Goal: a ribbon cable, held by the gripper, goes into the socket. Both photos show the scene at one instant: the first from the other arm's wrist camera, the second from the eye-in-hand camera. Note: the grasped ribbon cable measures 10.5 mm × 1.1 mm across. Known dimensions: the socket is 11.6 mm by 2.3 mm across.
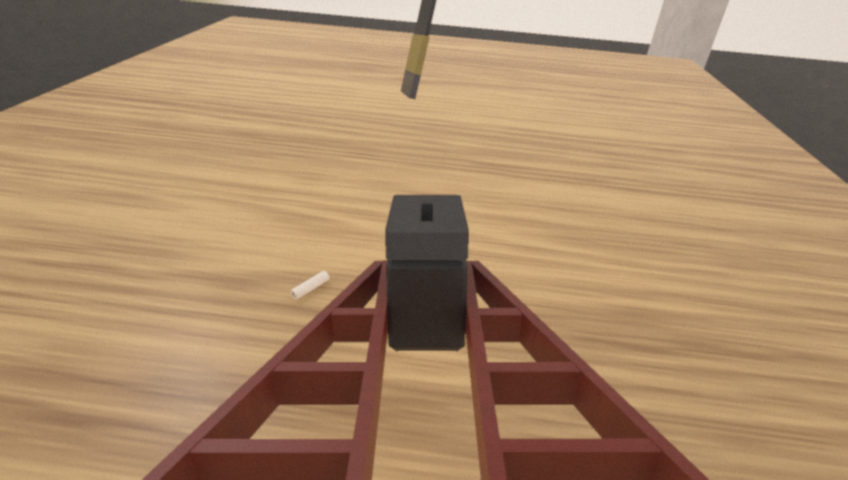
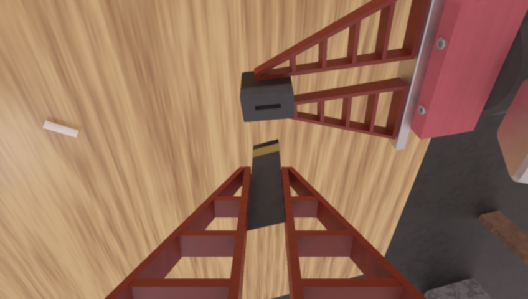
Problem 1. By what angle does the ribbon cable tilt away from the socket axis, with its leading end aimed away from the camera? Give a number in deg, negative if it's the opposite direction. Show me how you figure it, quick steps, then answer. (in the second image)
Leading end at x=266, y=143
30 mm back along its center line: x=265, y=184
If it were straight, that would be at x=268, y=201
The difference has a component of 14.7 px towards the camera
At about 2.07 px/mm, that's 14.7 / 2.07 = 7.1 mm
Its back end leans asin(7.1 / 30) = 14° that way, so its leading end points away from the camera
Answer: 14
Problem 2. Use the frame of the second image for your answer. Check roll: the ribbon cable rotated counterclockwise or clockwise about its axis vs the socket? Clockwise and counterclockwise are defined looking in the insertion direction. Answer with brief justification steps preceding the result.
Across its leading end, its midline runs from x=253, y=146 to x=278, y=139
Matched to the socket, that would run from x=253, y=144 to x=279, y=142
So it's rolled about 11° counterclockwise
Answer: Counterclockwise
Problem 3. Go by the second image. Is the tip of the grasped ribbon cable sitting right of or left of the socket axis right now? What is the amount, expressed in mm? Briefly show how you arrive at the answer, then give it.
Leading end at x=266, y=143, socket at x=267, y=107
Gap along the axis ≈ 20.8 mm
Pushed straight in, it lands at x=265, y=114
Its miss has a component of 3.2 px left
Scale that way ≈ 2.22 px/mm
Offset = 3.2 / 2.22 = 1.4 mm
Answer: Left, 1.4 mm
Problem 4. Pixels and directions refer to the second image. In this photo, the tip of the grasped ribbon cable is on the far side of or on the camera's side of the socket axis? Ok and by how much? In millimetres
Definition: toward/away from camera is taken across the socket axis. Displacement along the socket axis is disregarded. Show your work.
The second image: leading end at x=266, y=143, socket at x=267, y=107
The first image: leading end at x=407, y=95, socket at x=427, y=211
Let g be the gap along the axis, d the offset away from the second image's camera, and s the offset to the right in the second image
s ≈ -1.4 mm
In the second image it looks 14.3 mm out along the axis: 0.54 g + 0.84 d + 0.01 s = 14.3
In the first image it looks 20.3 mm out along the axis: 0.95 g + 0.01 d - 0.3 s = 20.3
Solving: g = 20.9 mm, d = 3.6 mm
Answer: Far side, 3.6 mm
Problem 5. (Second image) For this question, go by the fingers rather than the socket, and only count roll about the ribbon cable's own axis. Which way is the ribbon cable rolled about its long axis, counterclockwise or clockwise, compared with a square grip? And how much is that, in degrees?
Counterclockwise, 17°
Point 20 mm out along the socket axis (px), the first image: x=427, y=100
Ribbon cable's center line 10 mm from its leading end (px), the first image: x=420, y=35
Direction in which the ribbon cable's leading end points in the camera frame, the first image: [-0.24, 0.91, 0.34]
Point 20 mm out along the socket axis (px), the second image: x=269, y=134
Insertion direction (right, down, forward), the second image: [-0.03, -0.65, 0.76]
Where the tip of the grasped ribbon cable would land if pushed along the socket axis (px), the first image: x=408, y=208
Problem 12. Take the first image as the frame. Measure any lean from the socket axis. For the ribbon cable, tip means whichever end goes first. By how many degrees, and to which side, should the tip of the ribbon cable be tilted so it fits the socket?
14° to the right
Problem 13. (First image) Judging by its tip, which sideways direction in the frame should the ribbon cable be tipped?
Right
